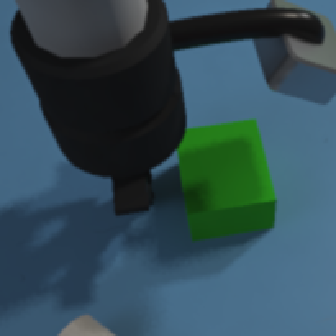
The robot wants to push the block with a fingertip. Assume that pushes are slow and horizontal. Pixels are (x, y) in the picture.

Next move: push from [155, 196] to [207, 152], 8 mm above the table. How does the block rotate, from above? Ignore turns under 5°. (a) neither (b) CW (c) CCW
b
